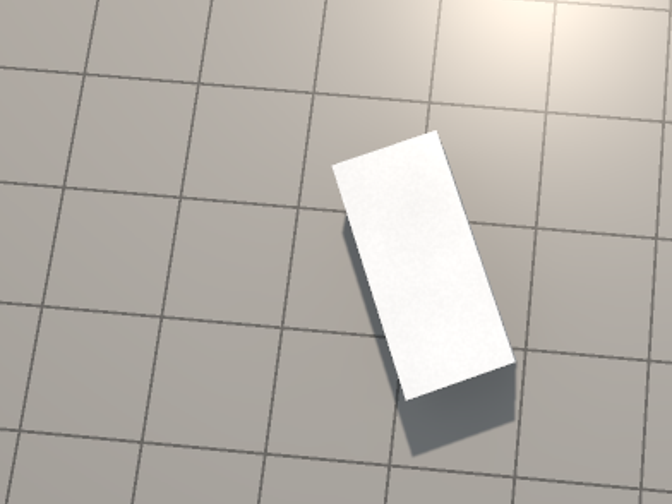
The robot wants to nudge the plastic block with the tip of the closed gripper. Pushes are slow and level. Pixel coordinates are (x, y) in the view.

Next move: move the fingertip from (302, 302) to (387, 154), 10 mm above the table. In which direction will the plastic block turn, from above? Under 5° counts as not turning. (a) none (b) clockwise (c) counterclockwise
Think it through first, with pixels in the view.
In the view, it goes mostly up.
The center of mass is at (427, 266).
The push's line passes left of the center of mass.
Pushing up, left of the center of mass, turns it clockwise.
Answer: b
